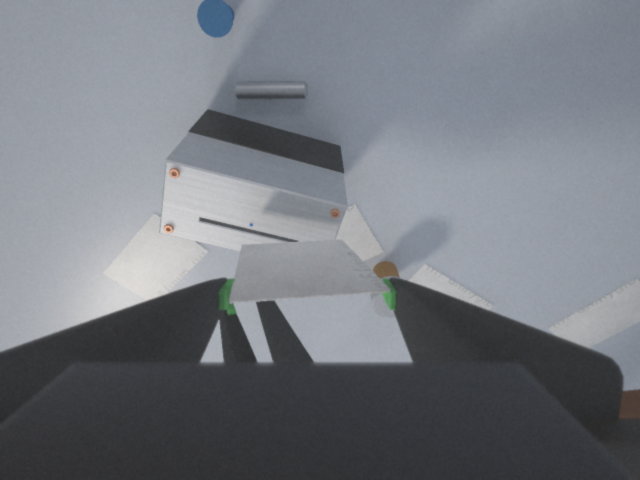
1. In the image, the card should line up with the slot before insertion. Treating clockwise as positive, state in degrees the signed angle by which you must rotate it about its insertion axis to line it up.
+16°

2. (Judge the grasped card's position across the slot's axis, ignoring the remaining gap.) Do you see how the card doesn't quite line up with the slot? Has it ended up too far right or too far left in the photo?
It's ended up too far right.

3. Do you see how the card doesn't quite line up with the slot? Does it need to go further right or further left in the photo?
It needs to go further left.

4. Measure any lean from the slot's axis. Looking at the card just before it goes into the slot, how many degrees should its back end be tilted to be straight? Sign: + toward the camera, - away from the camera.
-22°

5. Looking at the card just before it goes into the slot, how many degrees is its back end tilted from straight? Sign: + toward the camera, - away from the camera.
+22°

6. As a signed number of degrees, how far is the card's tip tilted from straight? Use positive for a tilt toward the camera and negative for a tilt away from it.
-22°

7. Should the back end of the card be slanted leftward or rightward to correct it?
It should be slanted leftward.

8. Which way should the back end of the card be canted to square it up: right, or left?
It should be canted left.
